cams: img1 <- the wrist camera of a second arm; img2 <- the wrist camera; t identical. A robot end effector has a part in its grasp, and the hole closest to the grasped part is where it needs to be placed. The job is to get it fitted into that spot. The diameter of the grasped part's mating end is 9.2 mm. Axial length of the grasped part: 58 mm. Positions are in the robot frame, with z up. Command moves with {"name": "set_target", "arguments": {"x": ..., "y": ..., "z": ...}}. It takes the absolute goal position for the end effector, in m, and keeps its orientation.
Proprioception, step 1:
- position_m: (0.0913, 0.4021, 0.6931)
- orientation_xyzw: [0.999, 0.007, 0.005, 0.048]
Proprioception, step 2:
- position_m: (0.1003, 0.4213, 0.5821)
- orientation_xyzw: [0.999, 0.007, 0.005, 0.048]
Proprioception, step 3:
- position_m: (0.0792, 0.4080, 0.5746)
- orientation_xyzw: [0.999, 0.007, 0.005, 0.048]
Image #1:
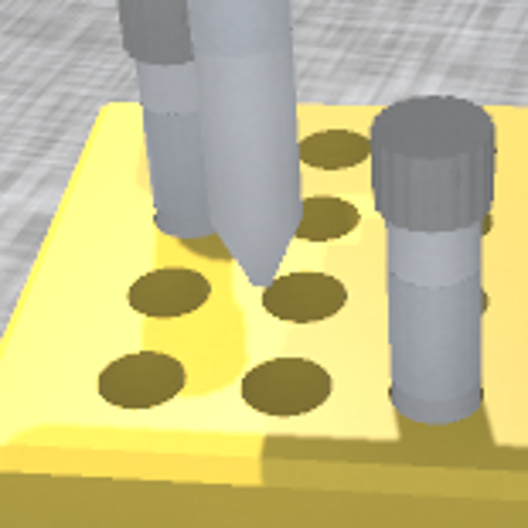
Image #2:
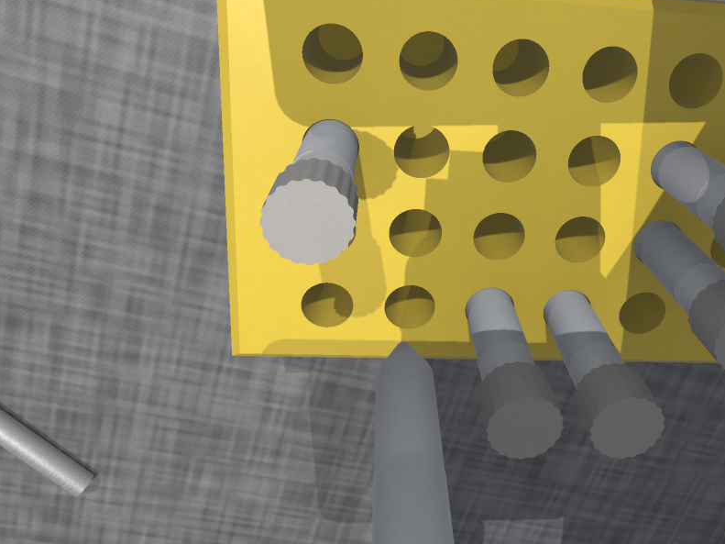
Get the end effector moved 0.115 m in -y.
{"name": "set_target", "arguments": {"x": 0.0792, "y": 0.2930, "z": 0.5746}}

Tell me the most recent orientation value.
[0.999, 0.007, 0.005, 0.048]

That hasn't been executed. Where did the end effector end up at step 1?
(0.0913, 0.4021, 0.6931)
